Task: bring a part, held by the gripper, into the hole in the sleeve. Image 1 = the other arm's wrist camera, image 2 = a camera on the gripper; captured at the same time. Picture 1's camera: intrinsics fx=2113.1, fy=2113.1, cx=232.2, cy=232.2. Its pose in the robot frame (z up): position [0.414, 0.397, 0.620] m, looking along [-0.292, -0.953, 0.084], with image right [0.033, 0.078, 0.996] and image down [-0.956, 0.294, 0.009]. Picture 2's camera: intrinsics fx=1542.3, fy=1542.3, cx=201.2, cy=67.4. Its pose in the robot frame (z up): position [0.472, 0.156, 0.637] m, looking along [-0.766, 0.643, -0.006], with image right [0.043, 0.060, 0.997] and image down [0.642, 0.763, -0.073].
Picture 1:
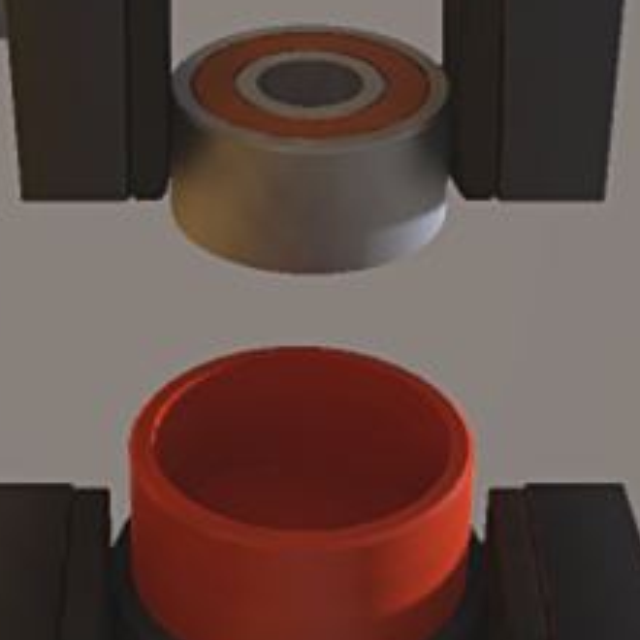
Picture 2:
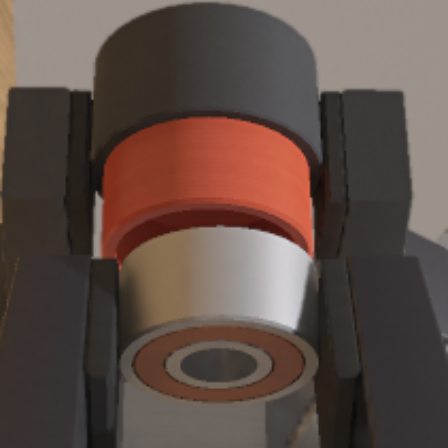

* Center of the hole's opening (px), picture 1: (301, 437)
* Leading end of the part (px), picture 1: (308, 203)
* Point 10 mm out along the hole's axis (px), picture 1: (304, 304)
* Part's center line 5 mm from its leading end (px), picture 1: (309, 136)
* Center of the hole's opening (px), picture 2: (207, 257)
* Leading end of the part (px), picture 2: (218, 277)
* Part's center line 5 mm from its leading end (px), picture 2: (218, 325)
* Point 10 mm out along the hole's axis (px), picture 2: (207, 345)
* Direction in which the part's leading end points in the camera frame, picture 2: [0.00, -0.80, 0.60]
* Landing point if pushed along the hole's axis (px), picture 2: (216, 188)
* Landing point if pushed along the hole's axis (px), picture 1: (305, 325)
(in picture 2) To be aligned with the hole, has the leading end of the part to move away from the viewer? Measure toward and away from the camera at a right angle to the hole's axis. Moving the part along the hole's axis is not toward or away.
Yes
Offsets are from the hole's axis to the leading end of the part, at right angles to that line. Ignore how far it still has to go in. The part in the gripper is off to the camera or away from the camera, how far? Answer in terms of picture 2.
To the camera, 13 mm.
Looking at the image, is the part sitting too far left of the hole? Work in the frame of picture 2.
No
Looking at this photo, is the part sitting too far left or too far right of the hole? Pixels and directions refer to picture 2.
It's sitting too far right.
